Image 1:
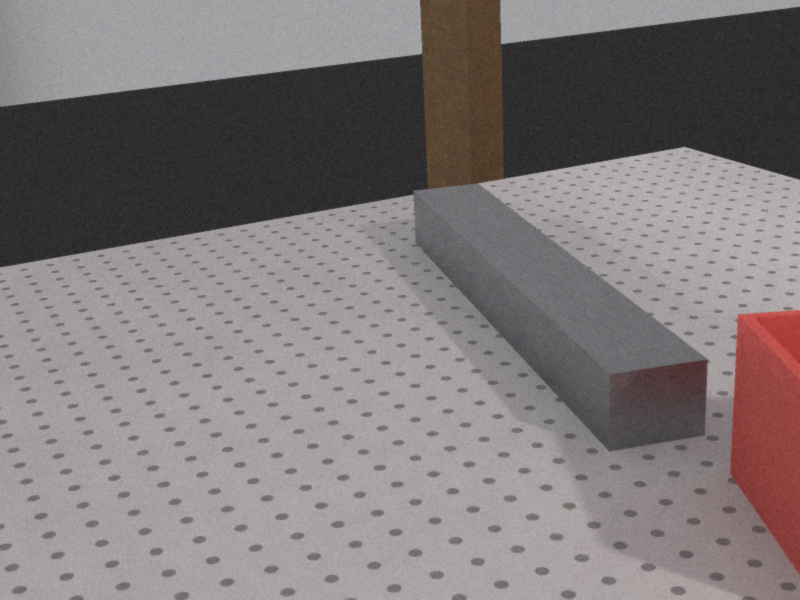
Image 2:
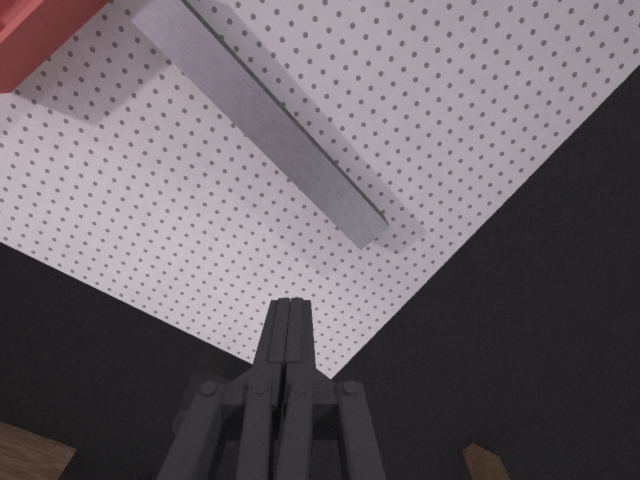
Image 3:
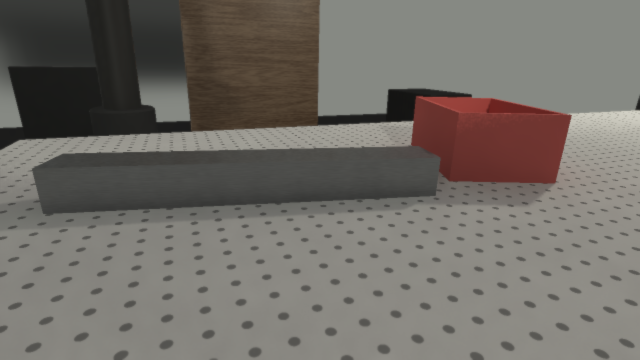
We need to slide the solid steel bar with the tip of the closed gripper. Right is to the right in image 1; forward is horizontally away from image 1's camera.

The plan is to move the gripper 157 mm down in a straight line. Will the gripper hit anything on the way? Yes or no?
No
